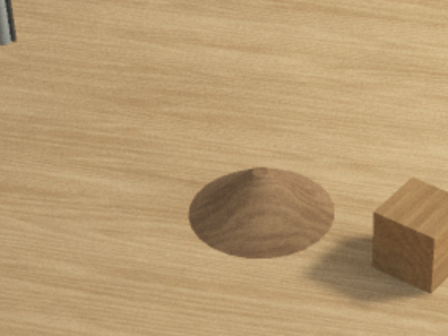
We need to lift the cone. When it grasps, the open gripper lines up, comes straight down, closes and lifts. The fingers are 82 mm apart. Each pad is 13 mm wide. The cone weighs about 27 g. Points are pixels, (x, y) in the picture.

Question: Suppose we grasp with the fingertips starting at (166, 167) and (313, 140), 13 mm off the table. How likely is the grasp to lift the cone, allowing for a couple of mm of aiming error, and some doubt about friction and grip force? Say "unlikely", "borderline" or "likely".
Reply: unlikely
